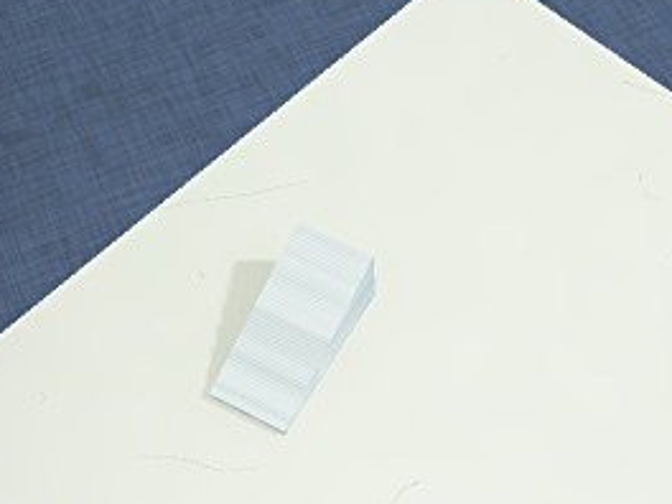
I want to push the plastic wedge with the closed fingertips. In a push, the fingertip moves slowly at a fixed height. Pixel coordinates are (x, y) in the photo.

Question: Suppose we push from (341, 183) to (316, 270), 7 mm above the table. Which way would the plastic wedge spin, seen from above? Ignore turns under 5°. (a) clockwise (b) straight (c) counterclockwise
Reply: b
